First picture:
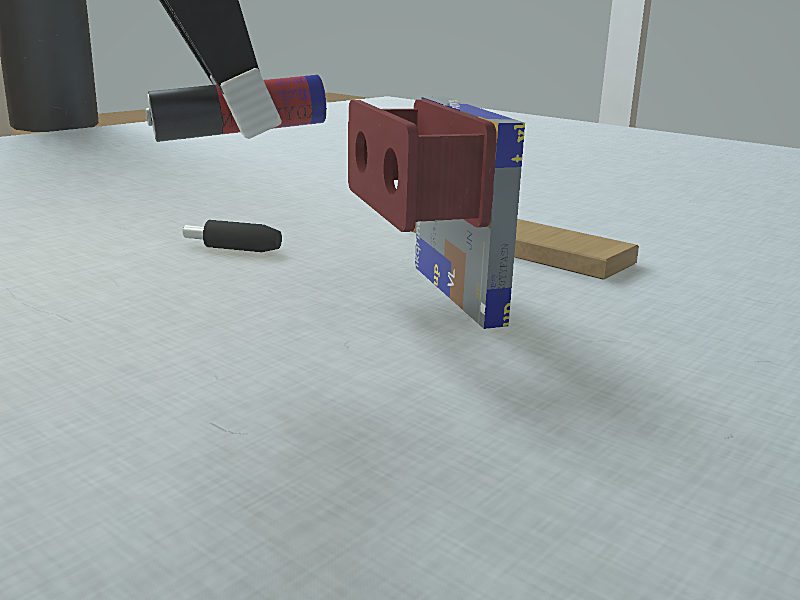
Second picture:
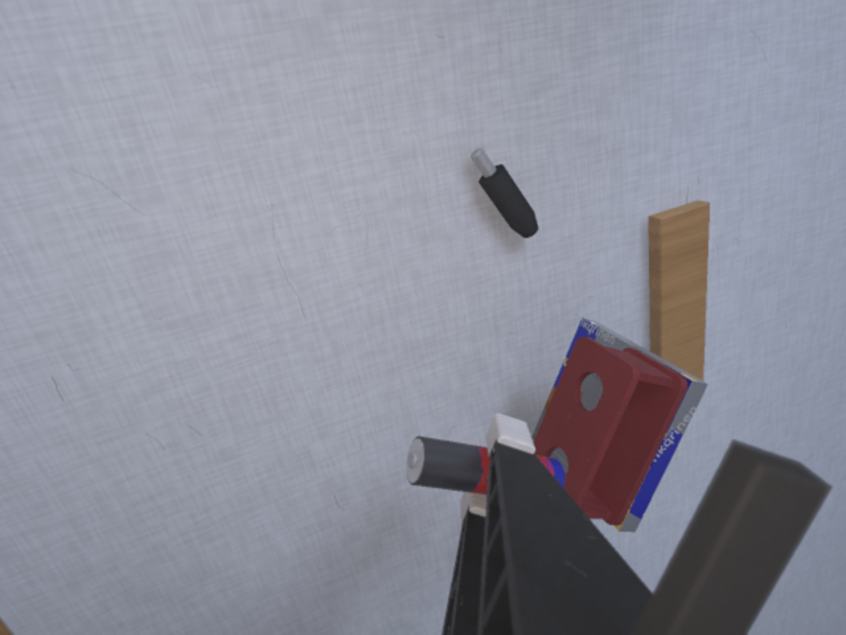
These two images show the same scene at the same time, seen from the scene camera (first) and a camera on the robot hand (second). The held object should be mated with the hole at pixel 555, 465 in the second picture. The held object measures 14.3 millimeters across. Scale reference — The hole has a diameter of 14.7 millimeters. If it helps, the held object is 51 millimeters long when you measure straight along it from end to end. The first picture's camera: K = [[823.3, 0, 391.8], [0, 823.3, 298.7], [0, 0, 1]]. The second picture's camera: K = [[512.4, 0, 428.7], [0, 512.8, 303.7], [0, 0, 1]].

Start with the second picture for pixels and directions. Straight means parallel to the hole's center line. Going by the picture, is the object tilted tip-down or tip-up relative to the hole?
tip-down

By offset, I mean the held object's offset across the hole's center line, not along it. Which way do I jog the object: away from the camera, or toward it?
away

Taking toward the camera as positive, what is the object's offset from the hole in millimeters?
22.1 mm

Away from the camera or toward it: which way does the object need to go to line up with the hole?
away

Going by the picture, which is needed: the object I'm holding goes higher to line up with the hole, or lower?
higher

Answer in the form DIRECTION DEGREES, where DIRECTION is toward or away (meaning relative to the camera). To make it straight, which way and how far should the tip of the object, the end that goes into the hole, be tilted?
away 4

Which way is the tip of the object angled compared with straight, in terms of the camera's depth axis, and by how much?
Toward the camera, 4°
